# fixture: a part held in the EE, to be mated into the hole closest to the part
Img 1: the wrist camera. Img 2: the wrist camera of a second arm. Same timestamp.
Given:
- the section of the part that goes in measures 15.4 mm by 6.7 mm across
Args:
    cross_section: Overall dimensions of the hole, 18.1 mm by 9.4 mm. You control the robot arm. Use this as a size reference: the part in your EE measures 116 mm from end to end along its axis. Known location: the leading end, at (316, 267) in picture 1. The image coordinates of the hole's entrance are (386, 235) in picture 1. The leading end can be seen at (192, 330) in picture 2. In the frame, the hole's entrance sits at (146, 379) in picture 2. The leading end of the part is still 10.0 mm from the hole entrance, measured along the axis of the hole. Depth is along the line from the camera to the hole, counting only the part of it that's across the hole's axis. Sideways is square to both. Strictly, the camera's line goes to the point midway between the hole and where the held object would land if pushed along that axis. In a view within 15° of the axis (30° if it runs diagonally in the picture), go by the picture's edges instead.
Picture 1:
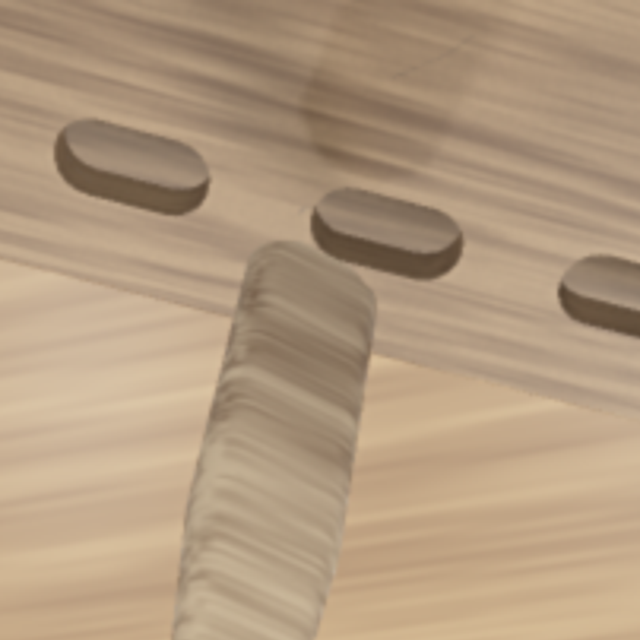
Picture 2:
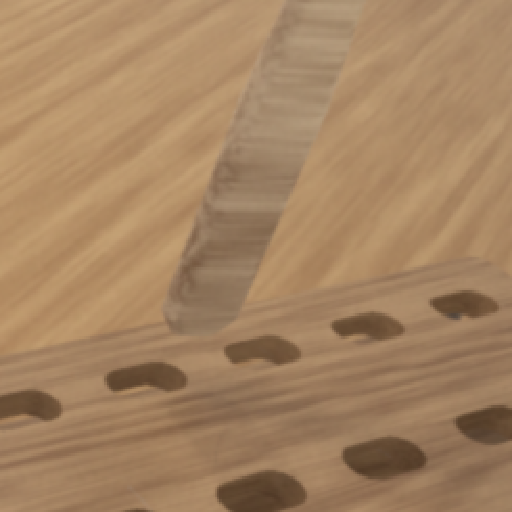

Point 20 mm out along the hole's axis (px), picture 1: (376, 330)
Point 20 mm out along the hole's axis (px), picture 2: (180, 294)
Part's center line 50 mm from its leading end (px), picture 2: (297, 68)
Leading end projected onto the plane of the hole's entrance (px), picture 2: (175, 371)
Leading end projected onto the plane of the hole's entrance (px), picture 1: (323, 221)

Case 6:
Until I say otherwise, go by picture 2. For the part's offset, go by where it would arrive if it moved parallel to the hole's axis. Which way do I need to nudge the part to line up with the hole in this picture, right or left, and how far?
Left, 4.5 mm

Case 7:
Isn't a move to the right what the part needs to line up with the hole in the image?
No

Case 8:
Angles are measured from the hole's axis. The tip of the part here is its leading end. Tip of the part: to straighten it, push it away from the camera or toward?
Away

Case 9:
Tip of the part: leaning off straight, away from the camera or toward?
Toward

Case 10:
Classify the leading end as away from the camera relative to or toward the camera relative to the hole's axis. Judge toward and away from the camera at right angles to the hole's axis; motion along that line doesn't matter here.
Away

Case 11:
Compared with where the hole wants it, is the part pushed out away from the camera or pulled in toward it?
Pushed out

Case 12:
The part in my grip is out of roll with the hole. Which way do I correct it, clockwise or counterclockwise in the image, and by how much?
Counterclockwise, by 14°.

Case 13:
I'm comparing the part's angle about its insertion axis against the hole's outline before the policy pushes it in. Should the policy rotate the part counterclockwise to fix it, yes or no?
Yes.

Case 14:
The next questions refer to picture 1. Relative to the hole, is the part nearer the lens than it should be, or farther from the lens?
Nearer

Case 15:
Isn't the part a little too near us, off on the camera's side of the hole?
Yes
